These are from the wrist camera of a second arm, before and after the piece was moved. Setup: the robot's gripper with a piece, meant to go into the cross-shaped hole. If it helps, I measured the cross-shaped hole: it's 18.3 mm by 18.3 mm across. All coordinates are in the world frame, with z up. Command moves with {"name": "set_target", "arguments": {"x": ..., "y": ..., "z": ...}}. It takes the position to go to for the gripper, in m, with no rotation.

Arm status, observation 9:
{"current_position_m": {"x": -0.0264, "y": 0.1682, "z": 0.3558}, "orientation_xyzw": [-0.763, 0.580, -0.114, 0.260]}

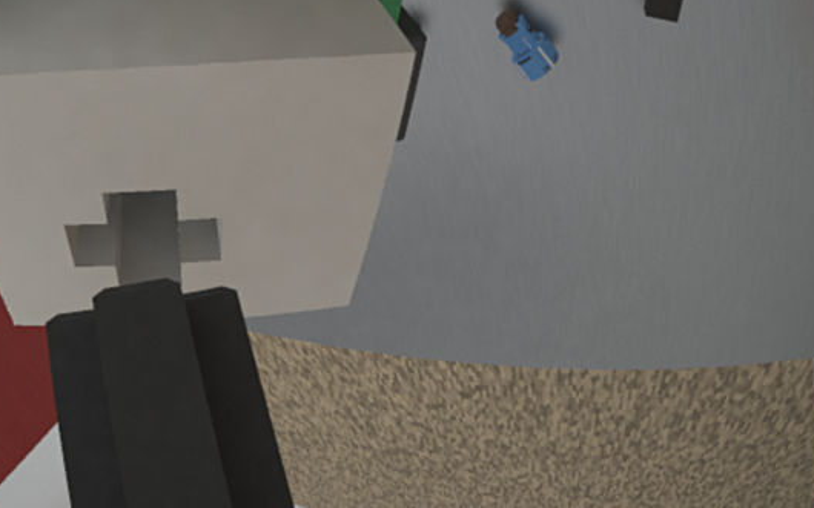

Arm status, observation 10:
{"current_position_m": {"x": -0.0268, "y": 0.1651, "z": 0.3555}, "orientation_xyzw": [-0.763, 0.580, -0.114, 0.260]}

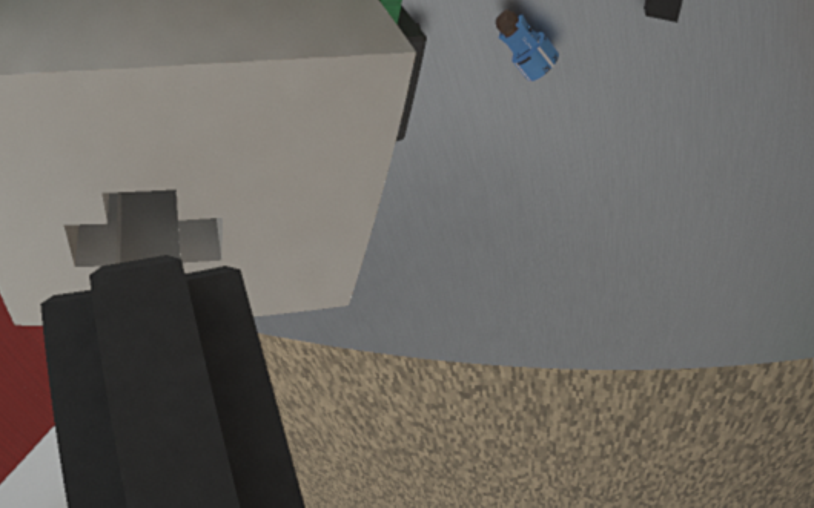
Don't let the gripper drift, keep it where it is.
{"name": "set_target", "arguments": {"x": -0.0268, "y": 0.1651, "z": 0.3555}}
